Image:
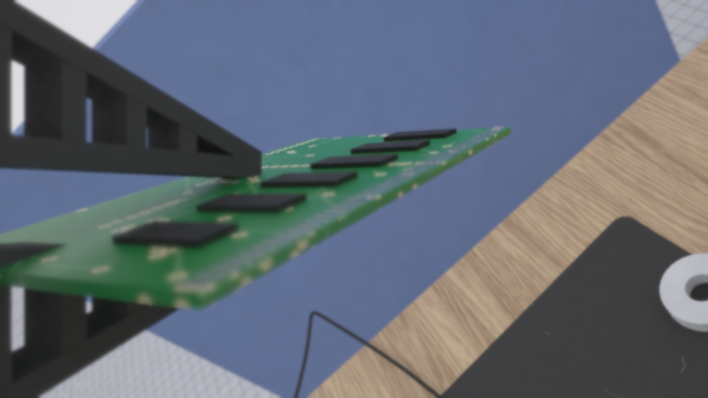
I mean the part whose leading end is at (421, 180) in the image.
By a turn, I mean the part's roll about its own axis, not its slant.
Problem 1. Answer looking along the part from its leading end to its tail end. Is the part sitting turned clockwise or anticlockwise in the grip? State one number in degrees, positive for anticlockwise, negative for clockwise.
15

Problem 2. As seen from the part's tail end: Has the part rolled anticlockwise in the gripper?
no
